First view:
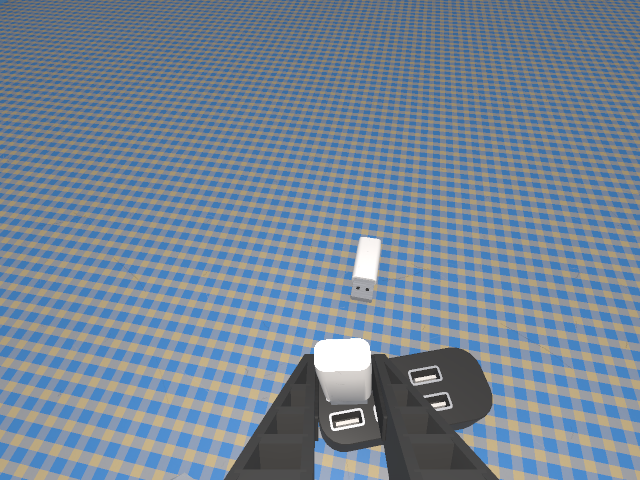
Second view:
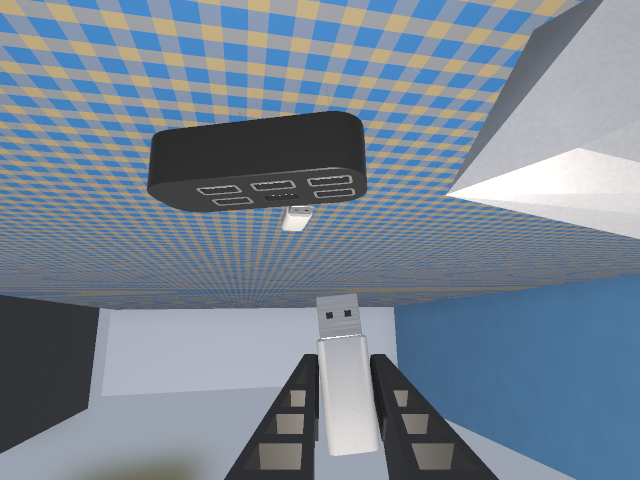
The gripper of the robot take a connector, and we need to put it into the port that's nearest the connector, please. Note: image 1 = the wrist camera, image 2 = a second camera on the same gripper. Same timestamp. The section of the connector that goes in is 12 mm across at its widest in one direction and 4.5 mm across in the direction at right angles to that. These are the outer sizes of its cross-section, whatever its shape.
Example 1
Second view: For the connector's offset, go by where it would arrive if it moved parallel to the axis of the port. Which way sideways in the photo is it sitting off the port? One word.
right
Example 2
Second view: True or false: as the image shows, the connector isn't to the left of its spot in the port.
True
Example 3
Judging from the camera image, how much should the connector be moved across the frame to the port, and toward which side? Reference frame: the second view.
1 mm toward the left
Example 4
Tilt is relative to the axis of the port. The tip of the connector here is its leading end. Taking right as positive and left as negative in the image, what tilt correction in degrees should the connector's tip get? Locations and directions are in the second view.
5°
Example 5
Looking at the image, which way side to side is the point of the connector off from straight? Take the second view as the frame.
Left
